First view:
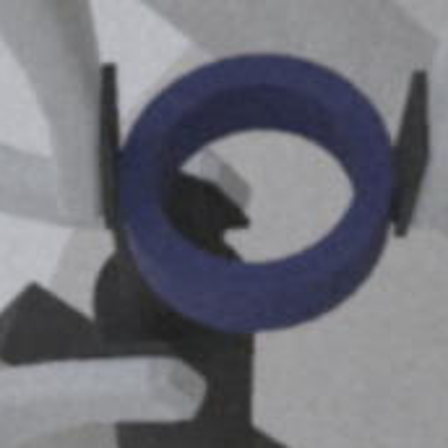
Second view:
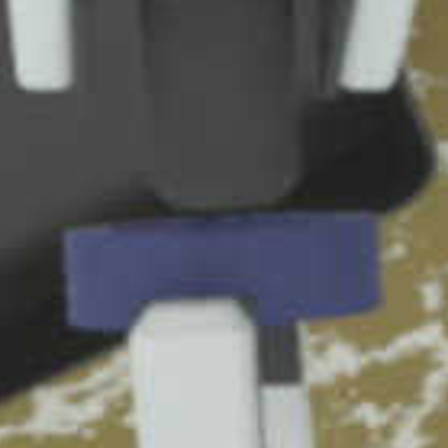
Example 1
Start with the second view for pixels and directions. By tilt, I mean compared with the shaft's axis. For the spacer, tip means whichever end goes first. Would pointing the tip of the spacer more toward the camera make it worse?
No

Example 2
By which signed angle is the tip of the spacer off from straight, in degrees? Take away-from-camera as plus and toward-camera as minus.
+3.7°

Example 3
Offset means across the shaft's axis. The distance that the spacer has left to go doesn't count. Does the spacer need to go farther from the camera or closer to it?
Closer to the camera, by 10.6 mm.

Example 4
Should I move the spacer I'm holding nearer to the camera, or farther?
I should move it nearer.

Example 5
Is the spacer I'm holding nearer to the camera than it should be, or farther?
It's farther than it should be.
